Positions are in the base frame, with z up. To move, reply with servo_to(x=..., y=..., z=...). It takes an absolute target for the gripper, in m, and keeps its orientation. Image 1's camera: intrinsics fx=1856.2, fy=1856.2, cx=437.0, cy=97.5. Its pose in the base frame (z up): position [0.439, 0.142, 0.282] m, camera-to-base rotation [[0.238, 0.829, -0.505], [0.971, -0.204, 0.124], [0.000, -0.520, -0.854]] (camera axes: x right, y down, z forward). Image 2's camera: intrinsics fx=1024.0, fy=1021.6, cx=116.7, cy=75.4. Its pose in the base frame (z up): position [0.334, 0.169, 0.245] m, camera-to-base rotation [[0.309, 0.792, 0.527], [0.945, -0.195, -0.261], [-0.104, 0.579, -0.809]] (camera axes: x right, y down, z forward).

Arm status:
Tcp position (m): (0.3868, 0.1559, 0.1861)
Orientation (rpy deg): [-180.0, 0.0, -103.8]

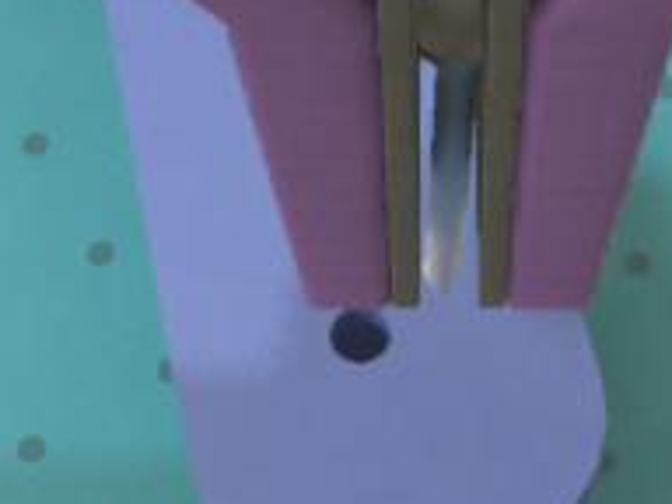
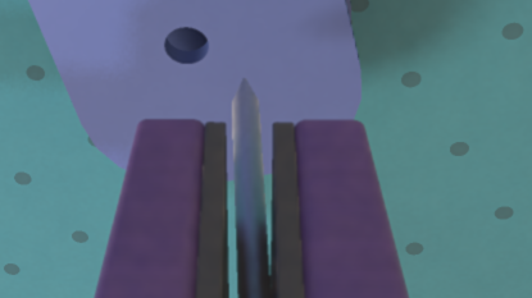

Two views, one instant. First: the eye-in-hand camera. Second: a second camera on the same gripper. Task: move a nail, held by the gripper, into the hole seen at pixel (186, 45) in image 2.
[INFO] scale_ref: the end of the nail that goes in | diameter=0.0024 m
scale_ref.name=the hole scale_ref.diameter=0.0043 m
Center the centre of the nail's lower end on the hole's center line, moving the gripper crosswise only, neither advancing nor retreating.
servo_to(x=0.3858, y=0.1504, z=0.1861)

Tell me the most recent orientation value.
[-180.0, 0.0, -103.8]

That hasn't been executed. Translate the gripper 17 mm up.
servo_to(x=0.3868, y=0.1559, z=0.2031)
